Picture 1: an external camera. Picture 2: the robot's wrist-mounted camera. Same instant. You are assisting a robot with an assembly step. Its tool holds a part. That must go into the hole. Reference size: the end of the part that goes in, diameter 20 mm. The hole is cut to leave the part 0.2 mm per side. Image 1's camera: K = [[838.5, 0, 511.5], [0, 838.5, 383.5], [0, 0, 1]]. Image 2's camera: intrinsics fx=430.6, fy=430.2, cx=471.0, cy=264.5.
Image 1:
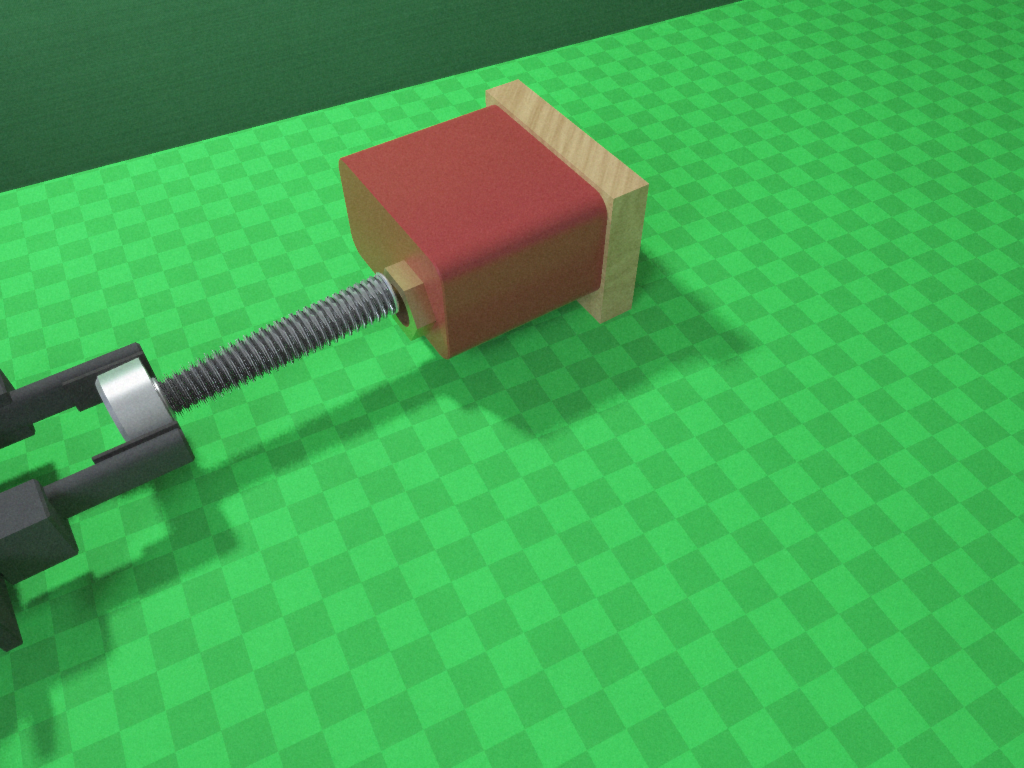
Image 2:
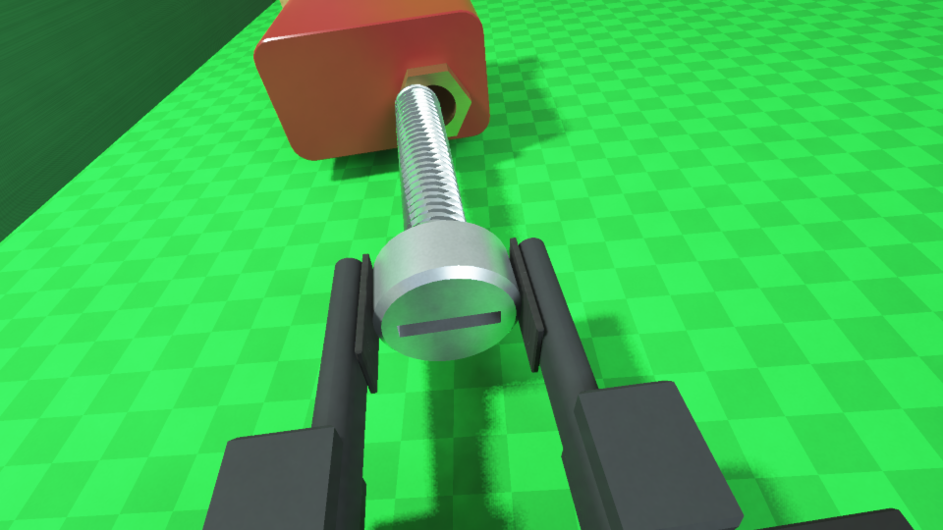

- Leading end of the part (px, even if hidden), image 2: (417, 105)
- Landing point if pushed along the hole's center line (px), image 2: (417, 105)
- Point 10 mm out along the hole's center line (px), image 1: (377, 314)
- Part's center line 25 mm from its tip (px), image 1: (337, 316)

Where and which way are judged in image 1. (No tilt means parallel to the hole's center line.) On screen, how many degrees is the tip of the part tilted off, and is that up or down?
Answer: 3°, up

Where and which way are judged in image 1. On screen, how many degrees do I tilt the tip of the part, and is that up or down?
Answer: 3°, down
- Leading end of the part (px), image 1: (388, 292)

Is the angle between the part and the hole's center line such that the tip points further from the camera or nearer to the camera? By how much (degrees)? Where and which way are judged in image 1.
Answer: 0 degrees
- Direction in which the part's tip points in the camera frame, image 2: [-0.16, -0.71, 0.68]
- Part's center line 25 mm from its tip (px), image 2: (421, 134)
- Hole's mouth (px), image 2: (433, 107)
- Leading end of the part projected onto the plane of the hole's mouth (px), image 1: (390, 291)

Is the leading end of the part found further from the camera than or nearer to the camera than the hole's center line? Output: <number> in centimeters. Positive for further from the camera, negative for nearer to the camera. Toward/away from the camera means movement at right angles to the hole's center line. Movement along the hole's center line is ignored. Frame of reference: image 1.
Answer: +0.32

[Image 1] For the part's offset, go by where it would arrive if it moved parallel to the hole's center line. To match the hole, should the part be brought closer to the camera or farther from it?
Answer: Closer
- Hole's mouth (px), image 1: (398, 305)
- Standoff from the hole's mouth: 0.06 cm
